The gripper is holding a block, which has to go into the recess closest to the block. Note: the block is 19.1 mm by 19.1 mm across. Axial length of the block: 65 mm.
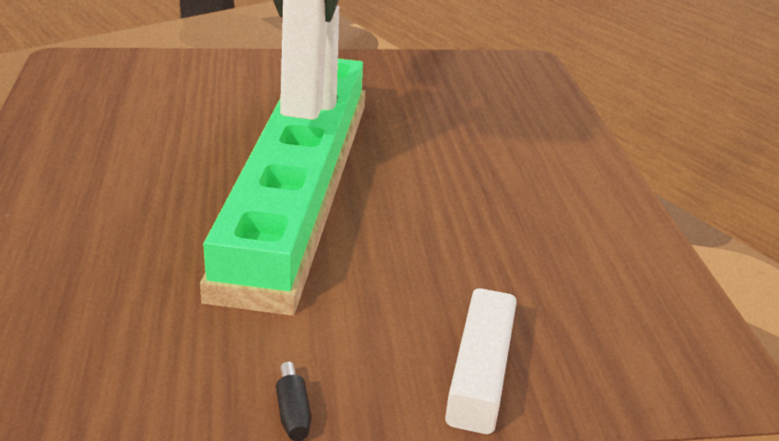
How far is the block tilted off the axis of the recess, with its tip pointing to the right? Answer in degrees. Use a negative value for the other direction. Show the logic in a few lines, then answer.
Tip at [301, 110]
50 mm back along its center line: [305, 16]
If it were straight, that would be at [302, 16]
The difference has a component of 3.5 px to the right
At about 2.11 px/mm, that's 3.5 / 2.11 = 1.7 mm
Its tail end leans asin(1.7 / 50) = 2° that way, so its tip points to the left
=> -2

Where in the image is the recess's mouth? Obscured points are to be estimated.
[302, 135]

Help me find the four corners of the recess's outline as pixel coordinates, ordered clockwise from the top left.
[286, 123], [326, 128], [318, 147], [277, 143]

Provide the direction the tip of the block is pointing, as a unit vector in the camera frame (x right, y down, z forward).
[-0.09, 0.82, 0.56]

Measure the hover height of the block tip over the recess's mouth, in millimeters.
15.4 mm

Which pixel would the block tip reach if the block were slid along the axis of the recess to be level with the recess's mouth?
[301, 136]
